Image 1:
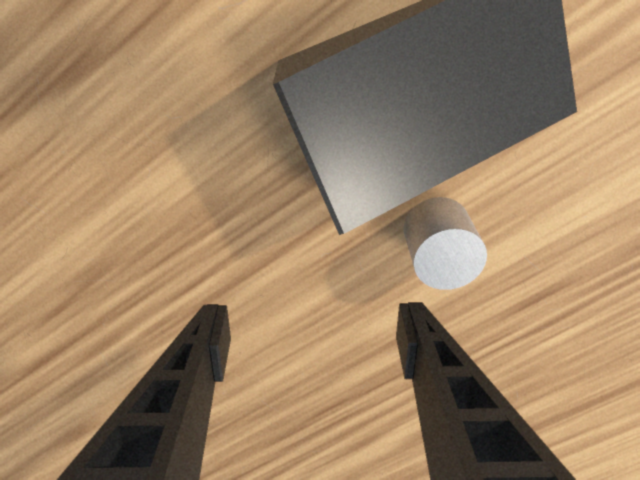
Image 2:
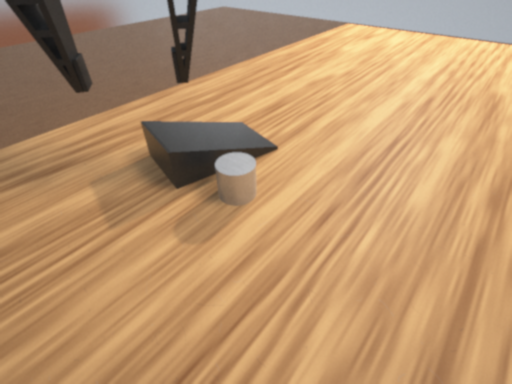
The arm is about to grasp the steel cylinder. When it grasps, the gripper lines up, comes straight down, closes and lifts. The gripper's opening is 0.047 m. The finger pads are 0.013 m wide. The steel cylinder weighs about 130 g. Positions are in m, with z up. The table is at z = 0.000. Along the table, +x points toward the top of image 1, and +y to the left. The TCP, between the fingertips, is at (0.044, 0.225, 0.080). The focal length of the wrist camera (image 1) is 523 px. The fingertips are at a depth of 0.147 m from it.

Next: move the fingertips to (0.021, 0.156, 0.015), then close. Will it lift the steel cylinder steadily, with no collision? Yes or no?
No

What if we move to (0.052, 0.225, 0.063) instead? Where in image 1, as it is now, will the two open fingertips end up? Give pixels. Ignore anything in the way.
(234, 265) and (391, 263)

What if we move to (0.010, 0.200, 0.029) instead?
(316, 303) and (433, 302)

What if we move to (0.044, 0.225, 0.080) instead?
(228, 321) and (395, 320)

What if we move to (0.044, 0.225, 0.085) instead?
(227, 333) and (399, 331)
